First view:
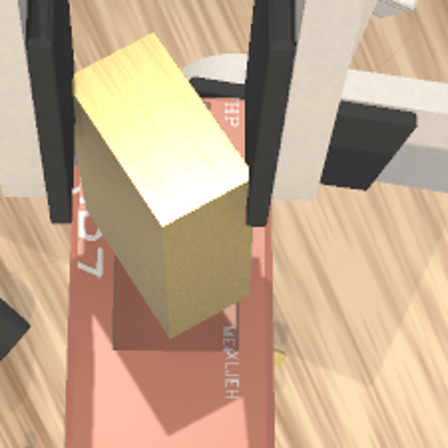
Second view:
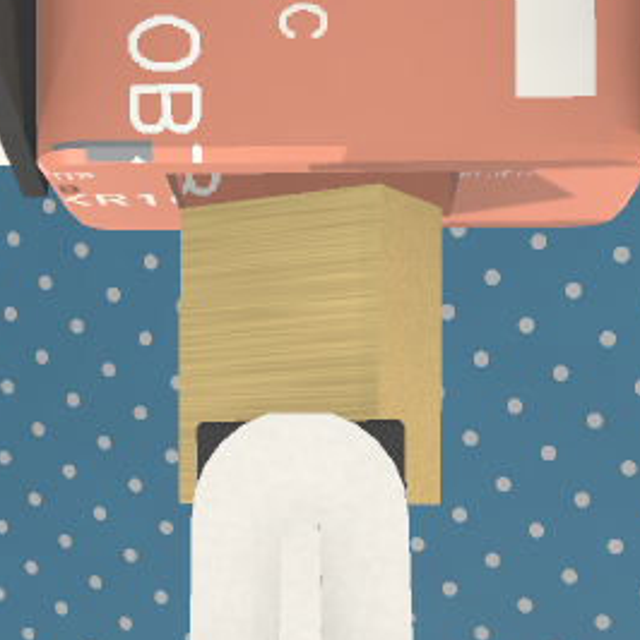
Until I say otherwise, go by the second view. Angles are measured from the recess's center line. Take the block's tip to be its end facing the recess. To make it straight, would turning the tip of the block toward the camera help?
No
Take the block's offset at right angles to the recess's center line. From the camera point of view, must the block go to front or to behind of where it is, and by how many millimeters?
To front, 1 mm
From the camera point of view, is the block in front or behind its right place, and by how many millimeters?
Behind, 1 mm
